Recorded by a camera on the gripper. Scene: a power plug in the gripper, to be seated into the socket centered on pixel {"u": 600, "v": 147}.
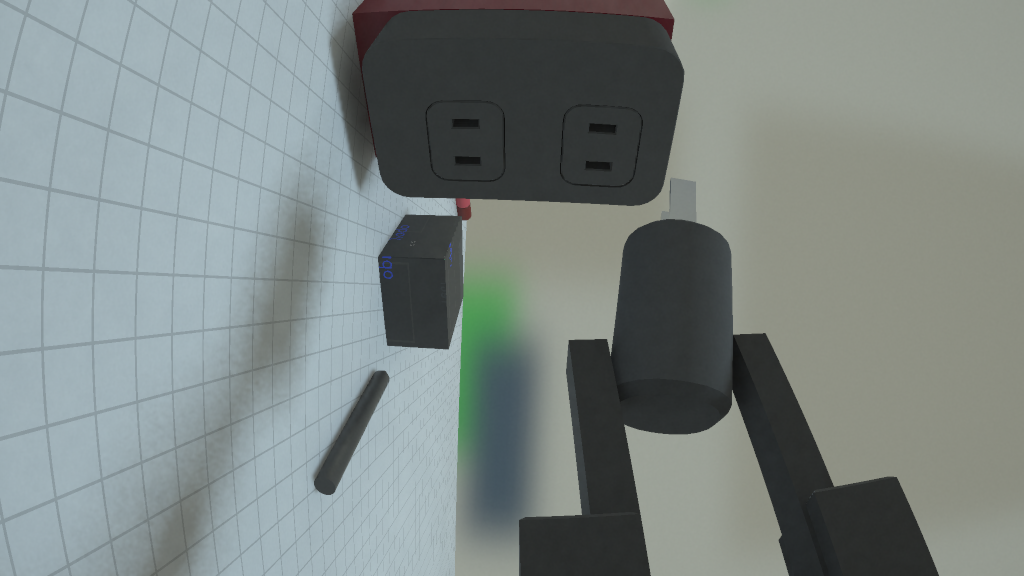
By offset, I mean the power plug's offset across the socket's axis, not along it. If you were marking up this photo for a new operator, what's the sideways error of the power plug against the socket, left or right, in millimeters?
Right, 18.1 mm

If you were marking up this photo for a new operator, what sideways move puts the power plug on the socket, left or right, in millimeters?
Left, 18.1 mm

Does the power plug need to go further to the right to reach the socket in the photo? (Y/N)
N

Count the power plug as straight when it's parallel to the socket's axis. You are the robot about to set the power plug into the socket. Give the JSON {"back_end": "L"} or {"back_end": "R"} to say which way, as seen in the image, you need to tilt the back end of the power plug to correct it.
{"back_end": "R"}

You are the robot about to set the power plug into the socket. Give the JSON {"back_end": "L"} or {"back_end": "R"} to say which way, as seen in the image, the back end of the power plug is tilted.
{"back_end": "L"}

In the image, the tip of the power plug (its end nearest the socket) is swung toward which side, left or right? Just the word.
right

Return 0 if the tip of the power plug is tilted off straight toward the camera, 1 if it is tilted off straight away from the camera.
0
